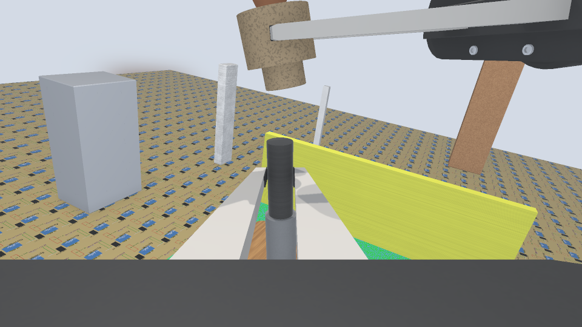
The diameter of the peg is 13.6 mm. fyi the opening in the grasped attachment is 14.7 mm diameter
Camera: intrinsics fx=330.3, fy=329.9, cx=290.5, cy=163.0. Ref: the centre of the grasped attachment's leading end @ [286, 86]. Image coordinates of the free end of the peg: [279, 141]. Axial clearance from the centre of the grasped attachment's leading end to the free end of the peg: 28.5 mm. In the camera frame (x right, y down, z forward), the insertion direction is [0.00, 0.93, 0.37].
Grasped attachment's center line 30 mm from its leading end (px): [273, 15]
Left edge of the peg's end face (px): [266, 141]
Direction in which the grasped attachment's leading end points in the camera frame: [0.17, 0.94, 0.30]
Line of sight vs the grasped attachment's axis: 85°
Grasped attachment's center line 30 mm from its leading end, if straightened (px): [285, 14]
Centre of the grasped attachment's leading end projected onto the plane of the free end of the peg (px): [286, 146]

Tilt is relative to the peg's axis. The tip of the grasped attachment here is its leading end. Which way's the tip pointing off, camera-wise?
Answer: Toward the camera.

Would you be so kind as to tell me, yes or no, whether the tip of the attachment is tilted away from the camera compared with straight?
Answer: No

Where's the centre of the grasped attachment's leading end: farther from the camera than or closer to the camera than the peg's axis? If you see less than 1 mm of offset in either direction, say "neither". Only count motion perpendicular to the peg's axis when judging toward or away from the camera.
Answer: Closer

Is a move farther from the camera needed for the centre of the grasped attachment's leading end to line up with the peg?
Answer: Yes

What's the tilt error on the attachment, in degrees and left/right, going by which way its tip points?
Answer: 10° right

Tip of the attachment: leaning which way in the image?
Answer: Right
